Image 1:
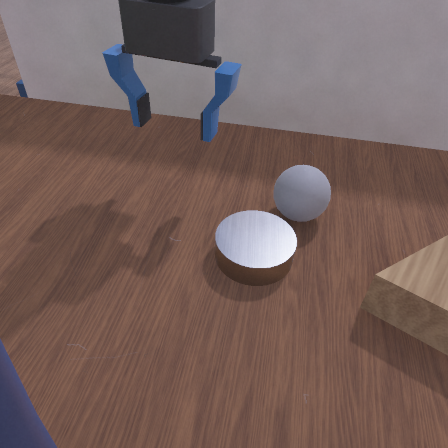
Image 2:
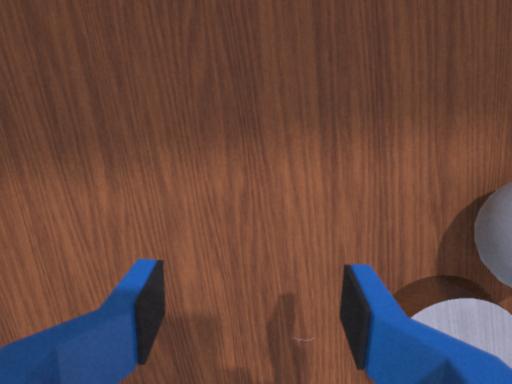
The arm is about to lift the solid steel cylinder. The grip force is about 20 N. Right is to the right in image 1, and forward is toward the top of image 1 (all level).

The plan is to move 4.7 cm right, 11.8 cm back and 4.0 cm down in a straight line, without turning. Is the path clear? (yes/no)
yes
